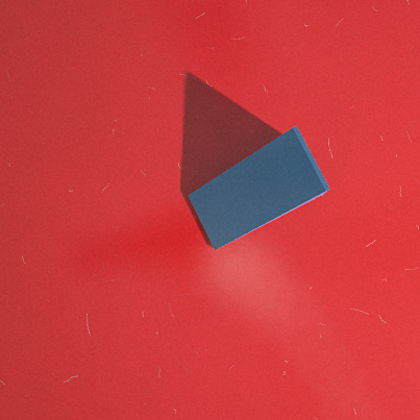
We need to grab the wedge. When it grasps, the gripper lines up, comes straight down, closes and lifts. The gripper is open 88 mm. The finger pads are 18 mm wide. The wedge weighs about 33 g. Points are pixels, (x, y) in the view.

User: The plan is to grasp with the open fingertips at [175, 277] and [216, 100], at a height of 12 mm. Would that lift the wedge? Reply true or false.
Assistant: false
